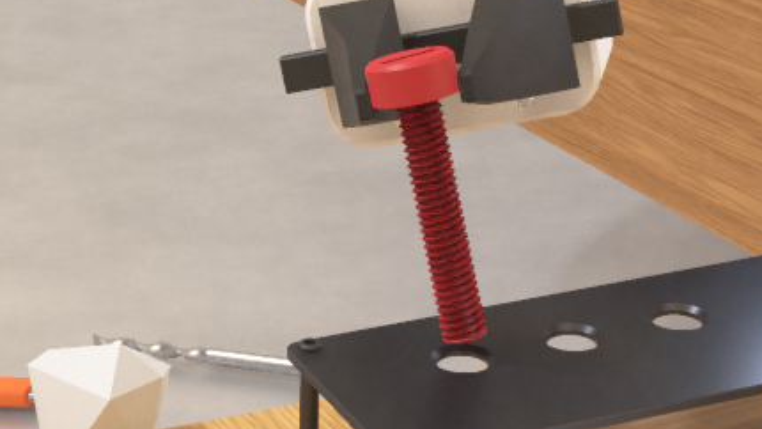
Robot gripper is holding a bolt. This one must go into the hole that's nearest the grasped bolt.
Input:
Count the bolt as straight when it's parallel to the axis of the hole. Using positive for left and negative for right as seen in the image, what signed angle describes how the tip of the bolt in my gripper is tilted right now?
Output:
-13°
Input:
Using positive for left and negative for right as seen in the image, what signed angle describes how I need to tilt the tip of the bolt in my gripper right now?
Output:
13°
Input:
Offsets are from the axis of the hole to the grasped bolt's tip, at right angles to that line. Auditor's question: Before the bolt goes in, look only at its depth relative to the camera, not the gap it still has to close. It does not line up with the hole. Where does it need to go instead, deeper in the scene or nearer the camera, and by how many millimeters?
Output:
Nearer the camera, 3.5 mm
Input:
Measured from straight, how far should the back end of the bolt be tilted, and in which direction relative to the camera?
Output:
11°, toward the camera
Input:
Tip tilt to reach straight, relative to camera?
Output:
11° away from the camera.
